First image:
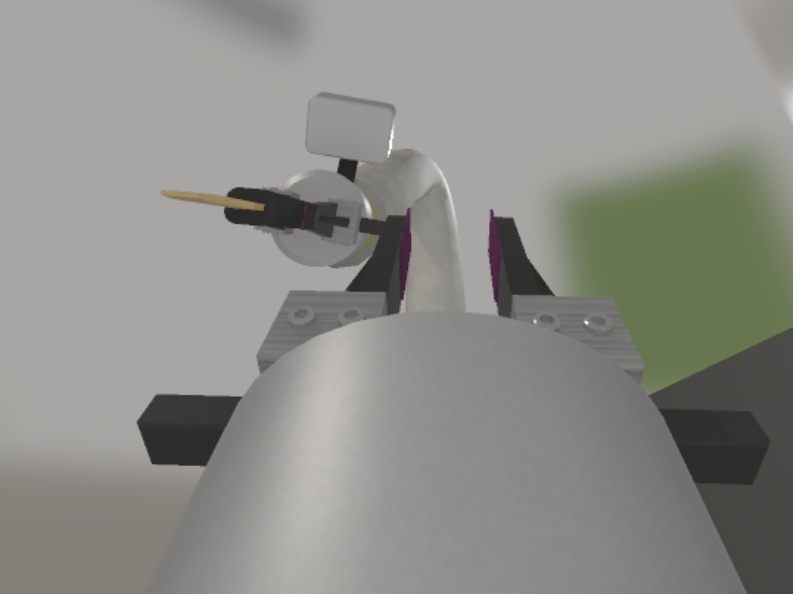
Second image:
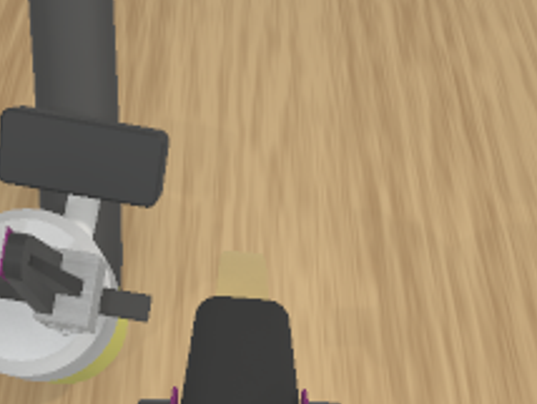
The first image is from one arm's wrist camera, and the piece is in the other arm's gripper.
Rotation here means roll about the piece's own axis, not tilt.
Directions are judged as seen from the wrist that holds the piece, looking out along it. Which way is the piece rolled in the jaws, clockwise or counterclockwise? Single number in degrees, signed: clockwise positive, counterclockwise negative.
4
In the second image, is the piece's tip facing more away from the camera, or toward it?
away
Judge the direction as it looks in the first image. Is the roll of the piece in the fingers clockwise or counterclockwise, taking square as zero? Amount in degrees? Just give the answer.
counterclockwise, 4°
